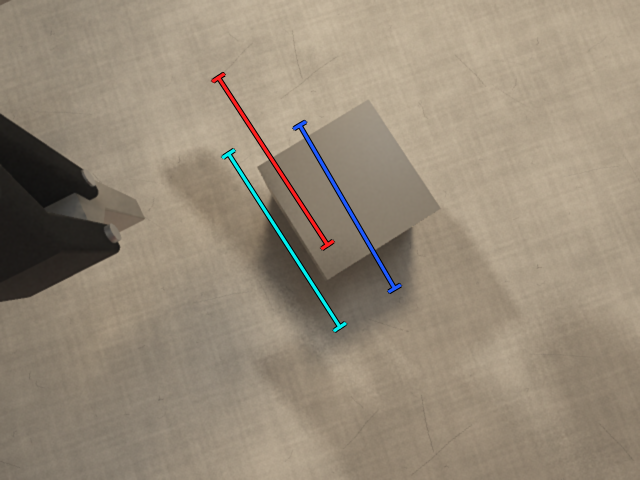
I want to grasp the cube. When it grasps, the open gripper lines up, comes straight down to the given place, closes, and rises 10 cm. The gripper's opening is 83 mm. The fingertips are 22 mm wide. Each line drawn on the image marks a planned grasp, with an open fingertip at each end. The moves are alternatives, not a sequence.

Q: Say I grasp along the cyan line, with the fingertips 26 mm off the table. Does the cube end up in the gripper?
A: Yes.

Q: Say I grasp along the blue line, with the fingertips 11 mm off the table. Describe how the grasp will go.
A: It's held firmly, and lifts cleanly.
